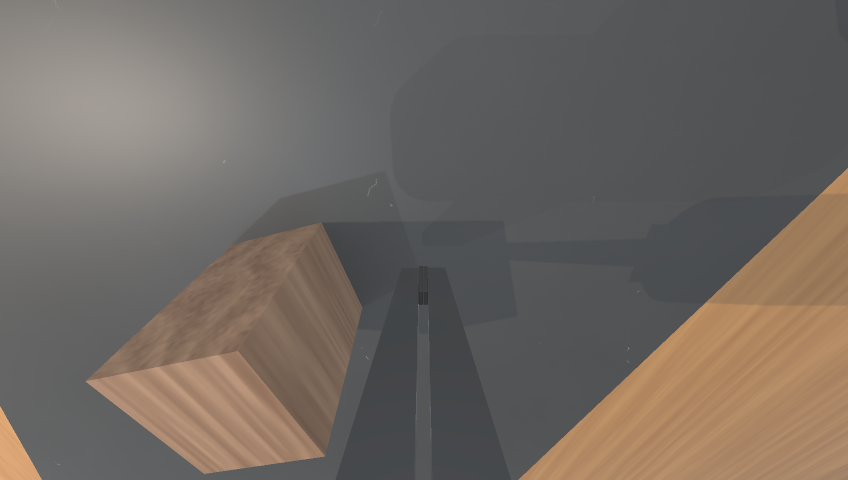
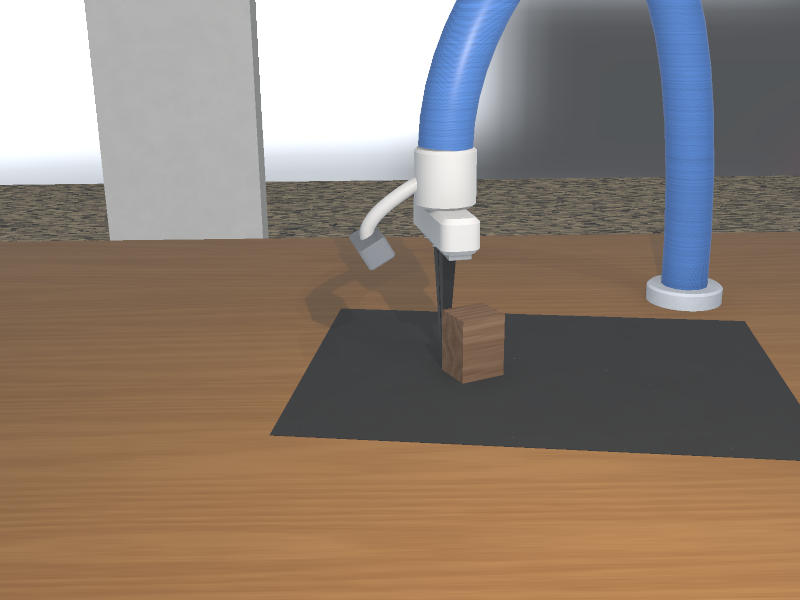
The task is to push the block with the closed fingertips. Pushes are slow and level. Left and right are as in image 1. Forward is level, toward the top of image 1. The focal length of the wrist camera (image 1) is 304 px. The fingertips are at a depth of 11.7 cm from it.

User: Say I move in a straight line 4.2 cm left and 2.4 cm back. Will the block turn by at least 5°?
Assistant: Yes

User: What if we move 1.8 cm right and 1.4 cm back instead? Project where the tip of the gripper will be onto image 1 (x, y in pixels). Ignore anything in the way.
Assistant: (467, 300)

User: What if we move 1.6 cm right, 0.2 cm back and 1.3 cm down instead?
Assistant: (461, 258)

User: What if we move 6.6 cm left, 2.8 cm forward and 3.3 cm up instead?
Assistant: (152, 260)

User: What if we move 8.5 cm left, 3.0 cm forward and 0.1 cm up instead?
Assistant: (166, 201)
